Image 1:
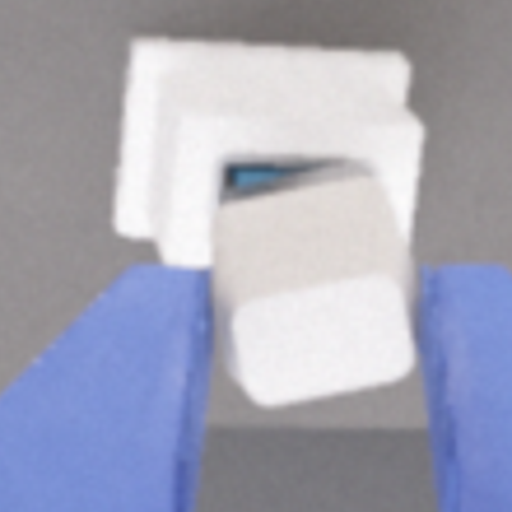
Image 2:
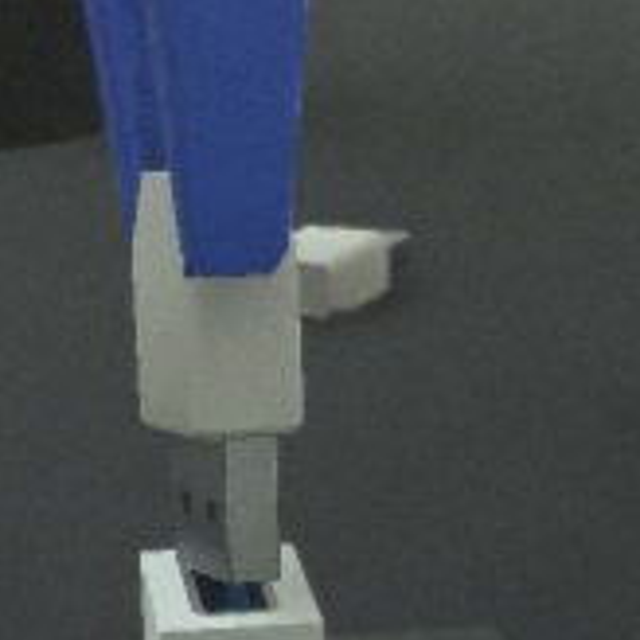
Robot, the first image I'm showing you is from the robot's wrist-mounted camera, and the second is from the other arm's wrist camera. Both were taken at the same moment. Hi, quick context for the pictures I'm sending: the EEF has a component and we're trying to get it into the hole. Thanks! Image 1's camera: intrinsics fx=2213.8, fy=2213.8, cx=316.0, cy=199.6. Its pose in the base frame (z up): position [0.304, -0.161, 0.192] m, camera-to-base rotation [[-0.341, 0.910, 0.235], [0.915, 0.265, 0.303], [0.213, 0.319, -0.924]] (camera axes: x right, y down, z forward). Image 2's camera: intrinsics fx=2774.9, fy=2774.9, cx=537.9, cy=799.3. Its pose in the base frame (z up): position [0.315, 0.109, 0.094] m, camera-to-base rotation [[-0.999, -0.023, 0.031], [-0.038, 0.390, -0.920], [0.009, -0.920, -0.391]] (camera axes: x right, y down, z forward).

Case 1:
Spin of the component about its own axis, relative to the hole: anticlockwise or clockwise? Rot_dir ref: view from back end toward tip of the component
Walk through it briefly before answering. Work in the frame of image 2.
Across its tip, its midline runs from (202, 576) to (253, 570)
Matched to the hole, that would run from (200, 575) to (255, 572)
So it's rolled about 17° anticlockwise
Final answer: anticlockwise

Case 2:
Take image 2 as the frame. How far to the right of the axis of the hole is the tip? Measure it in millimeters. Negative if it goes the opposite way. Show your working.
Tip at (228, 573), hole at (228, 585)
Gap along the axis ≈ 1.1 mm
Pushed straight in, it lands at (228, 585)
Its miss has a component of 0.1 px to the right
Scale that way ≈ 12.22 px/mm
Offset = 0.1 / 12.22 = 0.0 mm
Final answer: 0.0

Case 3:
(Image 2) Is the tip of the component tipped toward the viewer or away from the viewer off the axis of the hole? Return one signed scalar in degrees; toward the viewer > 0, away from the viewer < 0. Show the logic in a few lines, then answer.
If it were straight, the component would be seen about 72° from end-on
It's seen about 80° from end-on
Its back end leans 80 - 72 = 8° away from the viewer, so its tip points toward the viewer
Final answer: 8

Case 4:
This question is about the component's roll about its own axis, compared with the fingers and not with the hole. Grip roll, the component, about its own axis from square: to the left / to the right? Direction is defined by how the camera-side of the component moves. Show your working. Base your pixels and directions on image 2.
Across its tip, its midline runs from (202, 576) to (253, 570)
Square in the fingers, that would run from (201, 575) to (255, 571)
So it's rolled about 11° to the right
Final answer: right

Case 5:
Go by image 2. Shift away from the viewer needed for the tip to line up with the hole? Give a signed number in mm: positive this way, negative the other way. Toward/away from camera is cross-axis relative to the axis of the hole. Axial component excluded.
0.0
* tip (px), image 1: (297, 199)
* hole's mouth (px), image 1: (294, 195)
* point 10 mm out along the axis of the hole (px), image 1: (320, 234)
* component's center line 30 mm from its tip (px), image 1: (321, 328)
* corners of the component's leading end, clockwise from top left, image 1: (220, 188), (362, 159), (372, 209), (231, 238)
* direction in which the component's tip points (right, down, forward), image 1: [-0.06, -0.30, 0.95]
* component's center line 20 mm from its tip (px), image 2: (216, 327)
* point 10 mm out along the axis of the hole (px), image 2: (224, 468)
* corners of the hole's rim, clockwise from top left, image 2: (189, 563), (252, 560), (269, 609), (203, 613)
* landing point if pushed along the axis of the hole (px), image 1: (294, 195)
